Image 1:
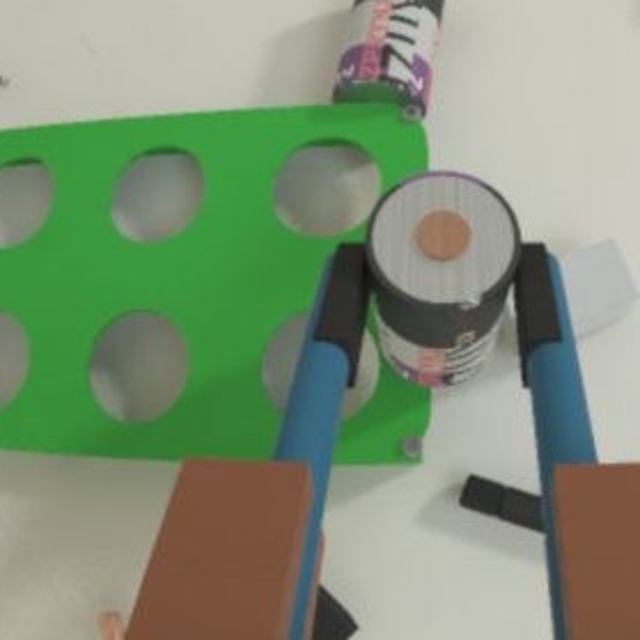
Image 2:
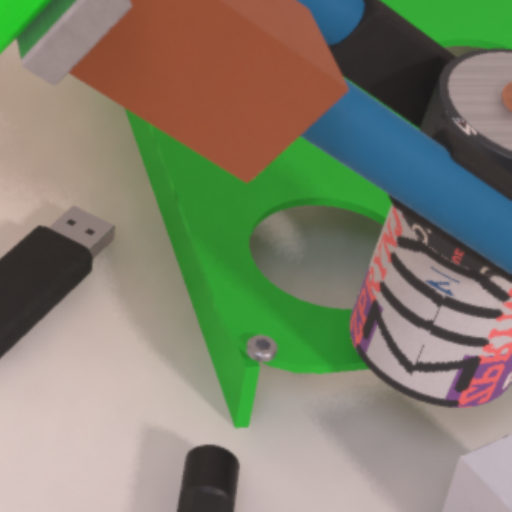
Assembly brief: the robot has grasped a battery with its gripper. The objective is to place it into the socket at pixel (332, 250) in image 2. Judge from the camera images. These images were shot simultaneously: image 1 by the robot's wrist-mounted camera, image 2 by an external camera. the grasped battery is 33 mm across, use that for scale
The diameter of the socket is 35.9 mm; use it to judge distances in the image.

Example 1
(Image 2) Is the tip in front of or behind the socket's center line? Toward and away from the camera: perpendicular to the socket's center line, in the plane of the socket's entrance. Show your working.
Image 2: tip at (432, 343), socket at (332, 250)
Image 1: tip at (436, 331), socket at (318, 366)
Let g be the gap along the axis, d the offset away from image 2's camera, and s the offset to the right in image 2
s ≈ 23.8 mm
In image 2 it looks -13.6 mm out along the axis: 0.76 g + 0.65 d - 0.03 s = -13.6
In image 1 it looks -14.6 mm out along the axis: 0.28 g + 0.9 d + 0.33 s = -14.6
Solving: g = 6.0 mm, d = -26.8 mm
Answer: In front
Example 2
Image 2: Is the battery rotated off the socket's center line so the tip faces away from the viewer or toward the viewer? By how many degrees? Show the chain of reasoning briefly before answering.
If it were straight, the battery would be seen about 47° from end-on
It's seen about 47° from end-on
Its back end leans 47 - 47 = 0°
Answer: 0°
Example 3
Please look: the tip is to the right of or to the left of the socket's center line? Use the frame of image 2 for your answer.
Right
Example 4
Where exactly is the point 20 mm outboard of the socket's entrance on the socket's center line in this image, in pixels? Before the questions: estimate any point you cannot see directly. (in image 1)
(304, 350)
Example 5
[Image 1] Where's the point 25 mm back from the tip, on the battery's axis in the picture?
(438, 299)
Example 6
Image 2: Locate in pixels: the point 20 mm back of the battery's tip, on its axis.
(462, 272)
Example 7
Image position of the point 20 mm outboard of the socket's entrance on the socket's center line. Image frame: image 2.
(347, 179)
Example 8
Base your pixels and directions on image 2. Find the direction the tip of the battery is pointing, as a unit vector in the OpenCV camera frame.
[-0.12, 0.76, 0.64]
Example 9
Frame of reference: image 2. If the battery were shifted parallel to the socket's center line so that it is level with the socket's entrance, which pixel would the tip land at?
(426, 364)
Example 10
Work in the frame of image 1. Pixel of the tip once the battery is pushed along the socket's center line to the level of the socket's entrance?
(437, 336)
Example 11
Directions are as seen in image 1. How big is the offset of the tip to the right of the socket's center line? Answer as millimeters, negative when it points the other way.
34.6
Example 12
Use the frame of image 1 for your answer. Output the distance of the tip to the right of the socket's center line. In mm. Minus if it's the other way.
34.6
